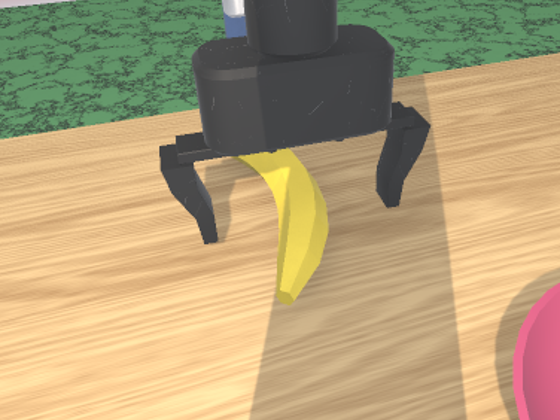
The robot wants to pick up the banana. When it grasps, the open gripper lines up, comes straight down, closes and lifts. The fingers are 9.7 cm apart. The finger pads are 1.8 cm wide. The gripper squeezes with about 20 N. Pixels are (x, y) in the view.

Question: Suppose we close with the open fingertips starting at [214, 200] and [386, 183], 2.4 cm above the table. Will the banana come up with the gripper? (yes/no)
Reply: no
